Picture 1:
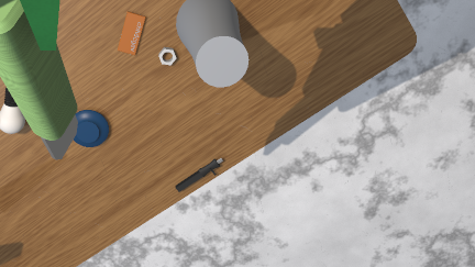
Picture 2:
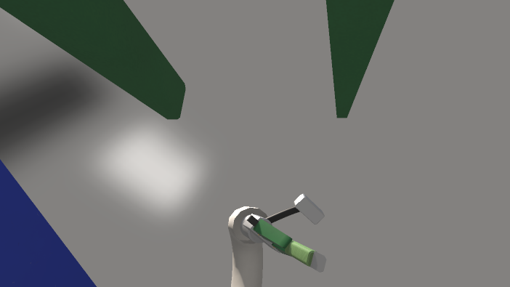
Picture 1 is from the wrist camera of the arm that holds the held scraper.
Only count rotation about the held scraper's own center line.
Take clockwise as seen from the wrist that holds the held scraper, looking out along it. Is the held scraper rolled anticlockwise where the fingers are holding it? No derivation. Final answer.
no
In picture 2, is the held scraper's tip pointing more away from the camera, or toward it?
toward
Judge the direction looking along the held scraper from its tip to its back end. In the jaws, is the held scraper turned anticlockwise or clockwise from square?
anticlockwise
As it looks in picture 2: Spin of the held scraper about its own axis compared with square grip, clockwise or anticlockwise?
anticlockwise
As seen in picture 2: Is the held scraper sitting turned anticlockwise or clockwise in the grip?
anticlockwise
